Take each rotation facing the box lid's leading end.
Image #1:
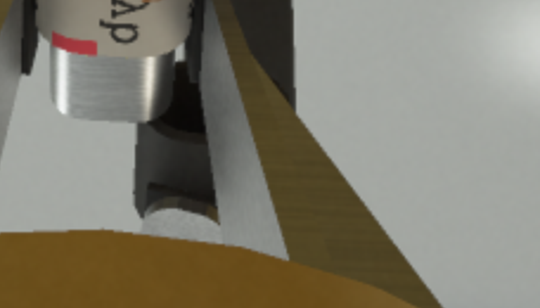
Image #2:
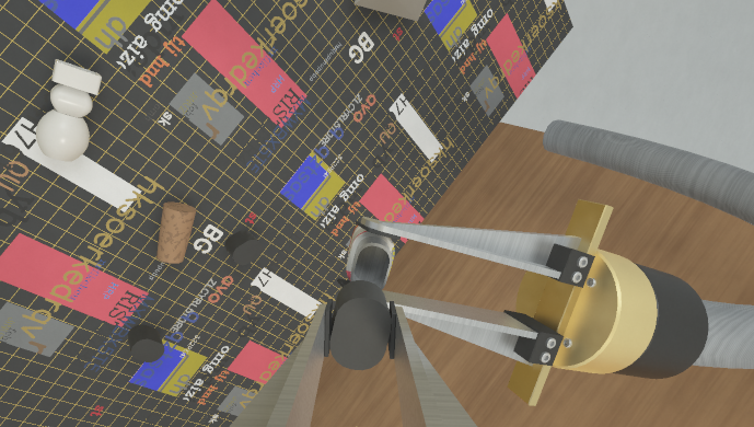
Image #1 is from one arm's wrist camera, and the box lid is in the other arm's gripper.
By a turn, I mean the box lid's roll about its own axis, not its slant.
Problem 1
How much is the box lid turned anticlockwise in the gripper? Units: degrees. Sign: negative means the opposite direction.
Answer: 11

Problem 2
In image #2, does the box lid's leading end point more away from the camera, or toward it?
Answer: away

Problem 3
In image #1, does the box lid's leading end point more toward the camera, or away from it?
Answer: toward
